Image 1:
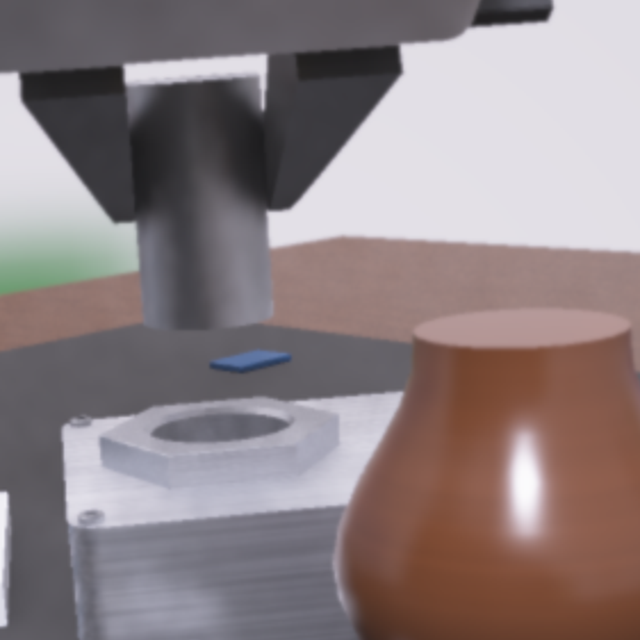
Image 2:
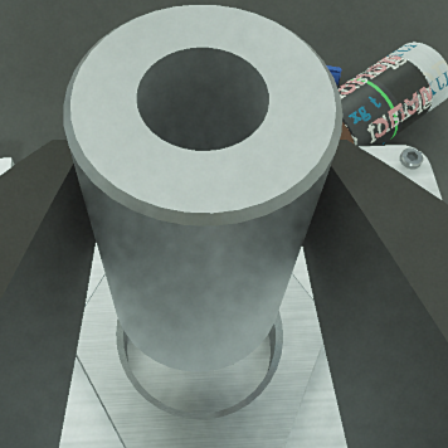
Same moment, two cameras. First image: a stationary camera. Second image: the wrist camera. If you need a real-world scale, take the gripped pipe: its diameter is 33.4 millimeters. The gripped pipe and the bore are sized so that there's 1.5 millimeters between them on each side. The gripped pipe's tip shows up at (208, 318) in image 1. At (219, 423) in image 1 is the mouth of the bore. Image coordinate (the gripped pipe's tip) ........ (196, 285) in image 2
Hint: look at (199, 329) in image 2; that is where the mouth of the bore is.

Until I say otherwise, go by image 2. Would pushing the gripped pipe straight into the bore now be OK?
Yes. It's lined up and straight, so push it straight in.
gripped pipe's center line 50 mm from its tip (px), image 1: (195, 117)
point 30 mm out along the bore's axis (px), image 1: (211, 309)
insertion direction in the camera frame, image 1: [0.07, 0.96, 0.28]
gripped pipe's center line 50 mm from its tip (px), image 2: (201, 142)
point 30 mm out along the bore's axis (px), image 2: (202, 280)
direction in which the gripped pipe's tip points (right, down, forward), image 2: [0.00, 0.58, 0.82]
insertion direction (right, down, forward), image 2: [0.00, 0.58, 0.82]
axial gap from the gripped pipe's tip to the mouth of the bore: 27.9 mm
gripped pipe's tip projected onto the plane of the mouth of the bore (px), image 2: (195, 329)
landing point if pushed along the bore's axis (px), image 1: (215, 424)

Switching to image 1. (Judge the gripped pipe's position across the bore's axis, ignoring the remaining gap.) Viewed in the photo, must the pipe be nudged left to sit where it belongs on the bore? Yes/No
No
